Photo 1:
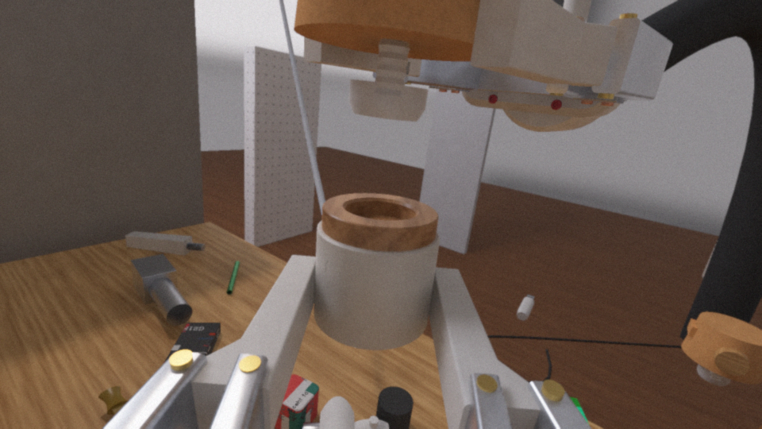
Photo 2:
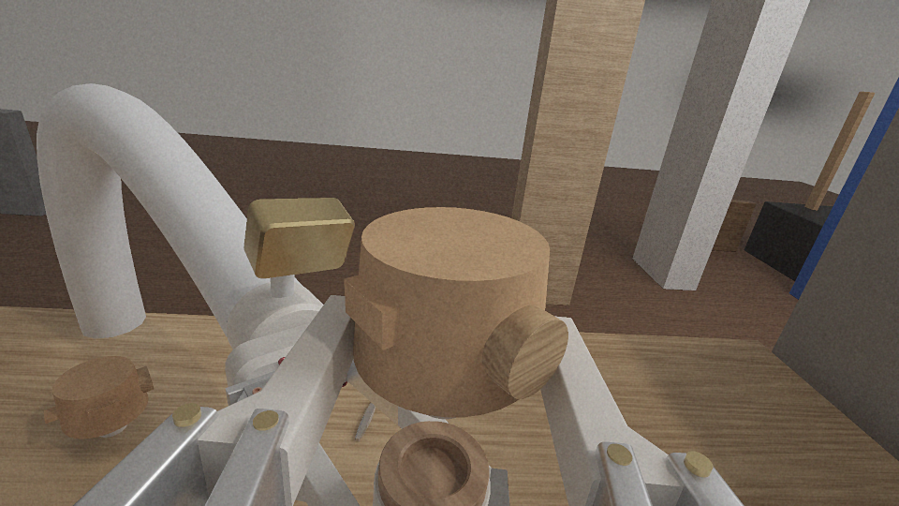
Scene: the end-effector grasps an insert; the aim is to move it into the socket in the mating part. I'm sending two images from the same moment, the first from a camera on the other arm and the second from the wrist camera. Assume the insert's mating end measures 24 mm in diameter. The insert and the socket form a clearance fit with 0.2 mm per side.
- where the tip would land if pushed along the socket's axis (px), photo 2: [435, 459]
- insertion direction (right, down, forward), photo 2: [-0.11, 0.91, 0.41]
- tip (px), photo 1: [385, 116]
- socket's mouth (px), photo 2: [434, 463]
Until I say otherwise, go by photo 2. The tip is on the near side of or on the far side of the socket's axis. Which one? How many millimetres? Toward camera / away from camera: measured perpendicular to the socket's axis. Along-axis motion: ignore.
far side, 2 mm
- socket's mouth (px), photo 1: [380, 207]
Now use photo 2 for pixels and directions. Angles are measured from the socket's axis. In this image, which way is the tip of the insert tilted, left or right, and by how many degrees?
Right, 2 degrees
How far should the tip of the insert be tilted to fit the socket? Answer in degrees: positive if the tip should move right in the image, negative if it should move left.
-2°
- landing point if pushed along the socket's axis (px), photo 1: [377, 208]
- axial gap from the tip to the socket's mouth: 30 mm
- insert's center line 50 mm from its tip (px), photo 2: [454, 260]
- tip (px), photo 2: [443, 395]
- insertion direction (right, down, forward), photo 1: [-0.09, 0.95, 0.30]
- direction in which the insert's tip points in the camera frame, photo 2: [-0.07, 0.91, 0.41]
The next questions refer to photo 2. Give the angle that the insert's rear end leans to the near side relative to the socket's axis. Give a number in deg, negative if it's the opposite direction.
0
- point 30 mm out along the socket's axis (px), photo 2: [443, 400]
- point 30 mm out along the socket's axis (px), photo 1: [389, 117]
